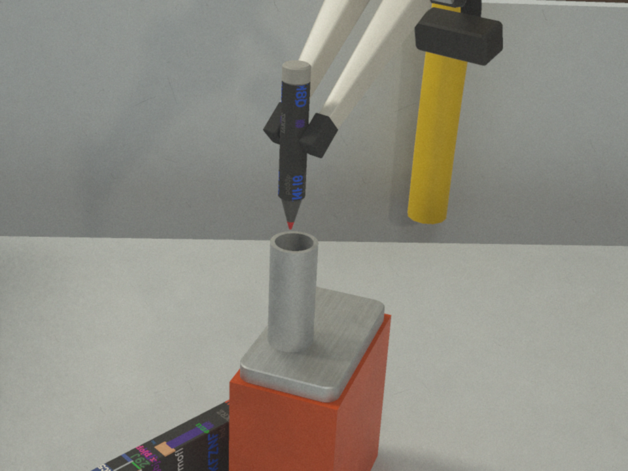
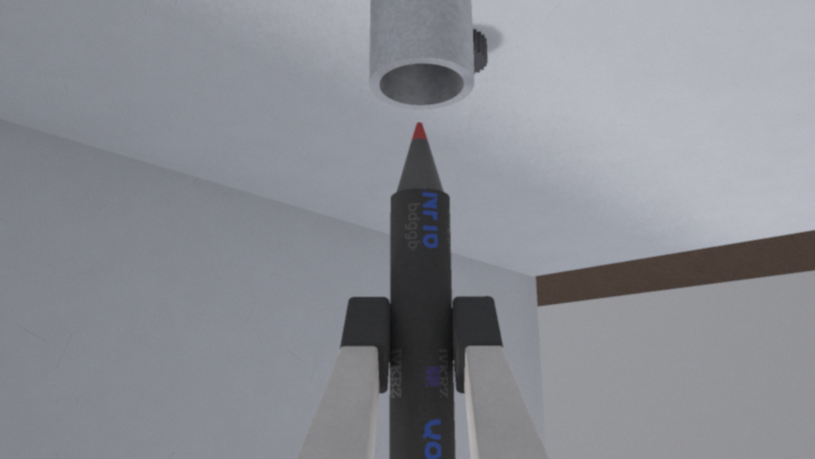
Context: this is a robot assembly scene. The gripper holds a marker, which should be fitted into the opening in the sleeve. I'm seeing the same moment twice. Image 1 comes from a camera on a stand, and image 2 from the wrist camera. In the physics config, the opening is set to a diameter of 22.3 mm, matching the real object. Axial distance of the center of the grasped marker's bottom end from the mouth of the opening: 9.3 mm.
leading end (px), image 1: (290, 229)
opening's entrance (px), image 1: (294, 242)
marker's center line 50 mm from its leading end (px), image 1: (293, 146)
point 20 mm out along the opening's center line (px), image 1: (295, 210)
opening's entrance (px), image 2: (421, 85)
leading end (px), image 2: (419, 123)
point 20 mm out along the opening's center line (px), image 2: (422, 156)
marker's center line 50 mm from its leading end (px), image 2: (421, 311)
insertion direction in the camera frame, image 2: [0.00, -0.96, 0.28]
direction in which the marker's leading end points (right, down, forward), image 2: [0.00, -0.96, 0.28]
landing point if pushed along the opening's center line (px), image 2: (419, 91)
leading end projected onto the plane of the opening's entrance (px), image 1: (289, 243)
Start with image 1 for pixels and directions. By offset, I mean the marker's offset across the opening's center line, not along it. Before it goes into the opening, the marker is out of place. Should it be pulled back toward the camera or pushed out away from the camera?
Pushed out
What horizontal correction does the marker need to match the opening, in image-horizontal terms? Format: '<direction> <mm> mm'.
right 2.5 mm
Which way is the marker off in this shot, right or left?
It's off to the left.
